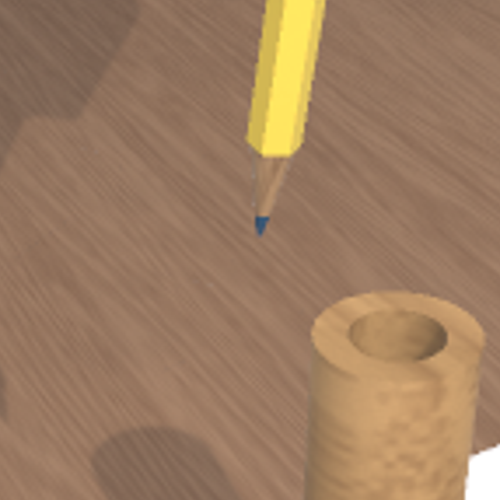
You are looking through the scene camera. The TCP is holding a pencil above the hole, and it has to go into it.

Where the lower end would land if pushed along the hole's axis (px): (255, 372)
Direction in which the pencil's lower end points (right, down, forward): [-0.05, 0.73, 0.68]
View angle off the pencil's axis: 57 degrees
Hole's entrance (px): (397, 335)
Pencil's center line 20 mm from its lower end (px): (279, 109)
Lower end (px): (259, 235)
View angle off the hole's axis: 58 degrees
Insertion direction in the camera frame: [0.05, 0.78, 0.63]
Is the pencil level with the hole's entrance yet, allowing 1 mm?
No
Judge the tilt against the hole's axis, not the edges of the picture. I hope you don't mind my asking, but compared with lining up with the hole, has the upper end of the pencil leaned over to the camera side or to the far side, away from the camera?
Camera side
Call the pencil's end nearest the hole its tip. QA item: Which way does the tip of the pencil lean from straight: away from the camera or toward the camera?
The tip leans 4° away from the camera.
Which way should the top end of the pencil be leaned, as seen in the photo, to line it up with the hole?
Left
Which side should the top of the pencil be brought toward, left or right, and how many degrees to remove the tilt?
Left, 6°
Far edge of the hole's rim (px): (397, 309)
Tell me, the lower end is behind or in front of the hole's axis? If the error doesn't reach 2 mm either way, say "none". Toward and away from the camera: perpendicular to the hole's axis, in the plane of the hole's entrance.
In front
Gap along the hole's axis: 23.2 mm
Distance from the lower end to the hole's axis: 24.3 mm
